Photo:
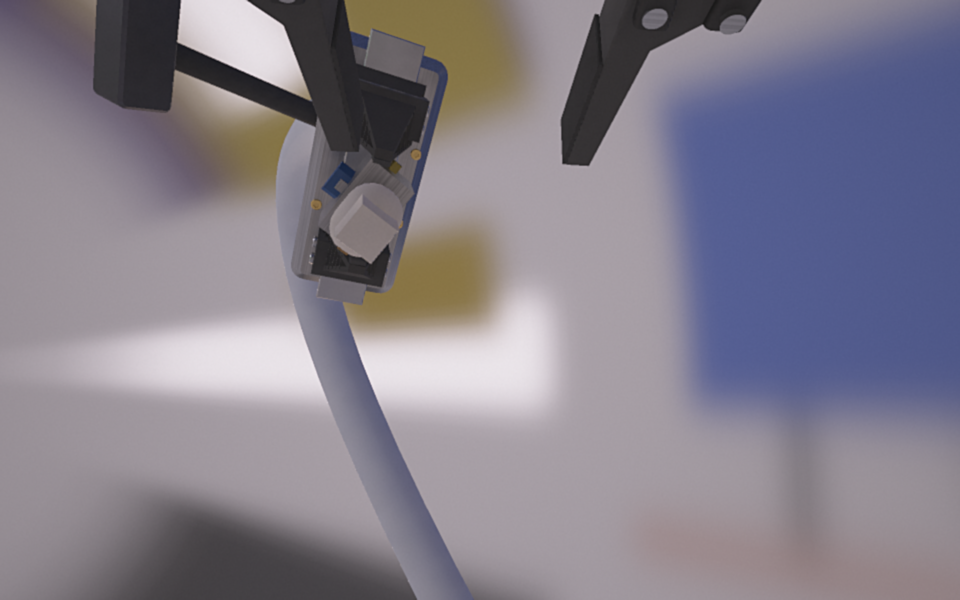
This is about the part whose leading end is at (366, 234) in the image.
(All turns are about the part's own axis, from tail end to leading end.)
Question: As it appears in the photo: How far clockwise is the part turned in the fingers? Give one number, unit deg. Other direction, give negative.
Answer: +25
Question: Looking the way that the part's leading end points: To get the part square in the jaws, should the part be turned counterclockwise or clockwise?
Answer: Clockwise
